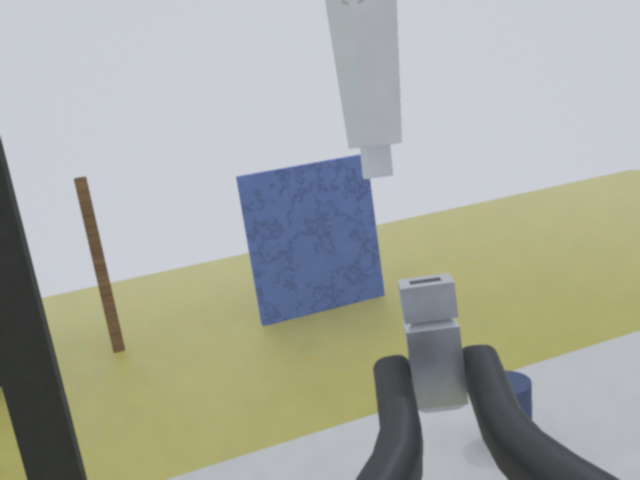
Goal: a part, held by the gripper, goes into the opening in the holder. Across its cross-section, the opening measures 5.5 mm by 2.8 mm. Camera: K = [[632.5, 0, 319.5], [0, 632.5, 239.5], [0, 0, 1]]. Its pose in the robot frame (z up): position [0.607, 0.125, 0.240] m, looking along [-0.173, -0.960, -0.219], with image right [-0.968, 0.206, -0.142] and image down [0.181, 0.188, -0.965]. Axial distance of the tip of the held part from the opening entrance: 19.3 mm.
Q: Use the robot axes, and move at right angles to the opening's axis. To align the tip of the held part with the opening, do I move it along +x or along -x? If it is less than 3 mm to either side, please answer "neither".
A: -x
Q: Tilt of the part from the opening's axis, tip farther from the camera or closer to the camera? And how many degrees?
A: Closer, 4°
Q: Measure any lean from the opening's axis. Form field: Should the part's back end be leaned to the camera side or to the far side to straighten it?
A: The back end should be leaned 4° to the camera side.
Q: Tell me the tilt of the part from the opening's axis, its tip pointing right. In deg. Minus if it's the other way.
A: -2
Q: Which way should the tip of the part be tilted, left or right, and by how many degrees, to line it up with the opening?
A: Right, 2 degrees
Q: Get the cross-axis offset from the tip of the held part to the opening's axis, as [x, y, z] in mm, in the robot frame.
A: [-5.7, 1.0, 0.0]
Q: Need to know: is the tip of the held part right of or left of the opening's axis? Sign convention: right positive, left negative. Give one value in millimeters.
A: -5.7
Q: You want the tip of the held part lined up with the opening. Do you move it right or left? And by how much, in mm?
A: Right, 5.7 mm
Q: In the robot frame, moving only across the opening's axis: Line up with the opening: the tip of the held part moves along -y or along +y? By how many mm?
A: +y, 1.0 mm
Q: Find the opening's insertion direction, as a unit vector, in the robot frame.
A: [0.00, 0.06, -1.00]
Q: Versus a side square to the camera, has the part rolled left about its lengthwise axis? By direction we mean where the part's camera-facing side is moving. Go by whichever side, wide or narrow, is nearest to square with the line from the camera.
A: No
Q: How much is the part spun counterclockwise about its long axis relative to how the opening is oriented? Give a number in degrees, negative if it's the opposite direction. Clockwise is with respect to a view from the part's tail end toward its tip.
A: 32
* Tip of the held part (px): [378, 177]
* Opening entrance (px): [425, 280]
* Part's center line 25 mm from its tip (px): [363, 28]
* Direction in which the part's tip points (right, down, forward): [0.11, 0.99, 0.10]
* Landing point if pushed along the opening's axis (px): [392, 285]
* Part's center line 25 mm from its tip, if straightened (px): [358, 27]
